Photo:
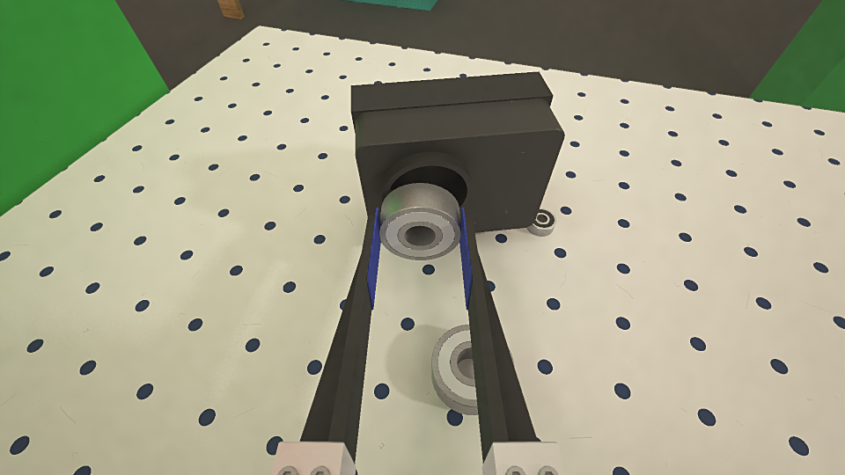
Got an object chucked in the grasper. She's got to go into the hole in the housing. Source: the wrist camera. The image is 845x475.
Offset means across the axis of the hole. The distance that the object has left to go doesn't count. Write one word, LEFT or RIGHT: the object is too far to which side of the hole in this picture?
LEFT

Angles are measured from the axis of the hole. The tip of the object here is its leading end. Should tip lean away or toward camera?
toward

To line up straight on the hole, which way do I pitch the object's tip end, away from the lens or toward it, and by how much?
Toward the lens, 3°

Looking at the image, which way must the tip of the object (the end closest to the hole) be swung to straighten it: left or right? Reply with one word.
left

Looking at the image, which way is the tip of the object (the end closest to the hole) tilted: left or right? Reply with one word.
right

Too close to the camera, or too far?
Too far.
